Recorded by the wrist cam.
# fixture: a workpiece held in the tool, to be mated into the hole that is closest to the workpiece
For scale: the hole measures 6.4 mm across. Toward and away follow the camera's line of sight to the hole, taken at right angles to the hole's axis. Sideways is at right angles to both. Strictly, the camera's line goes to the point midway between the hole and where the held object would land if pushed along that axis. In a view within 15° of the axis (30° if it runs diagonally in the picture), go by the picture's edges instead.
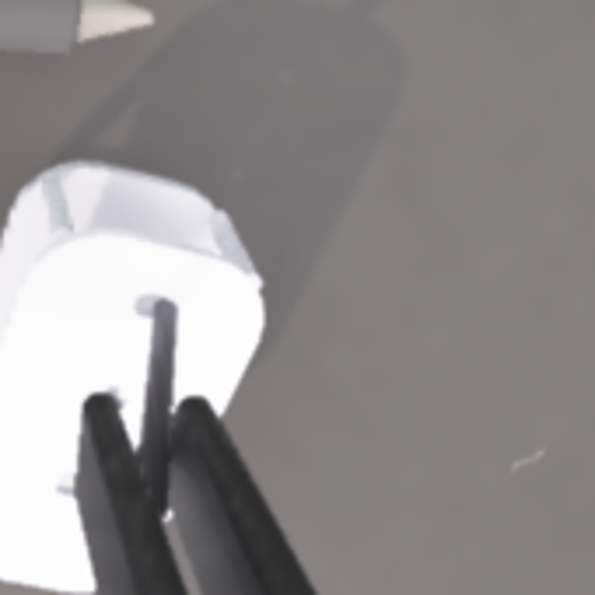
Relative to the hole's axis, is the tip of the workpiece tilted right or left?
right

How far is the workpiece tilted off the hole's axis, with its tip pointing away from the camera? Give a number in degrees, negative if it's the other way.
9

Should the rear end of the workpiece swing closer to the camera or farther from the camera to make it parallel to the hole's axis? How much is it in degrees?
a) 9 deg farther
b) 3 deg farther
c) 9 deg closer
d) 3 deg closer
a
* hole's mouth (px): [149, 306]
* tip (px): [166, 310]
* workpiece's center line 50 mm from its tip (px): [153, 452]
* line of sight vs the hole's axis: 34 deg
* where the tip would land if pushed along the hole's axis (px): [164, 305]
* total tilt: 14 deg
